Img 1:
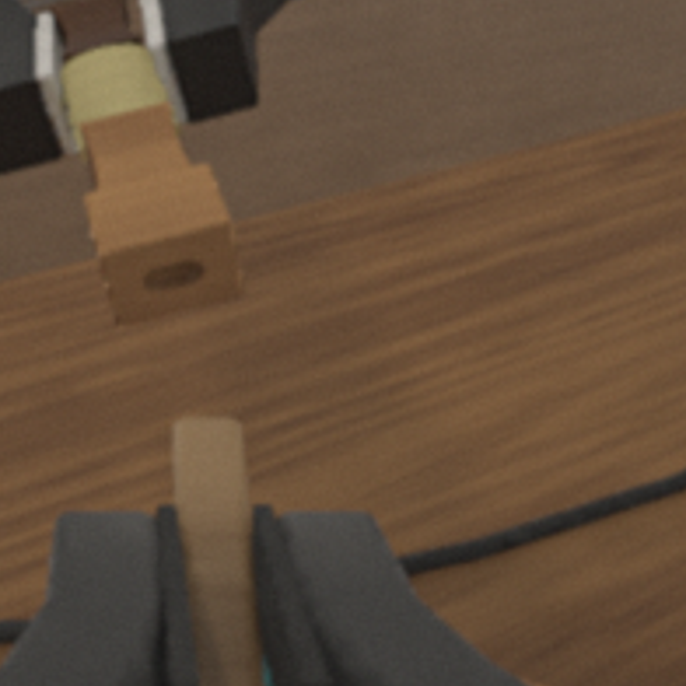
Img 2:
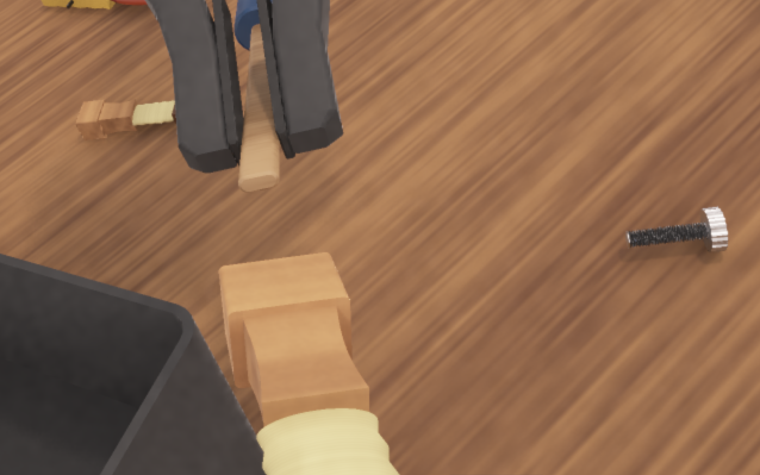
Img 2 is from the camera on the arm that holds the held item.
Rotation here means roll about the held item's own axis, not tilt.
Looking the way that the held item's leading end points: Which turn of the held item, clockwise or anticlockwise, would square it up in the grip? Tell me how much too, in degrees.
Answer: clockwise, 5°
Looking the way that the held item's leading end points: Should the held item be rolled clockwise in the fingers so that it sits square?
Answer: yes
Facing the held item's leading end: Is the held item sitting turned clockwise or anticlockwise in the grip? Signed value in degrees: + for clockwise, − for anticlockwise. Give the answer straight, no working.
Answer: 5
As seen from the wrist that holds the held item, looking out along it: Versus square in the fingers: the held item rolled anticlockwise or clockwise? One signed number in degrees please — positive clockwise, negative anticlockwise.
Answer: -5
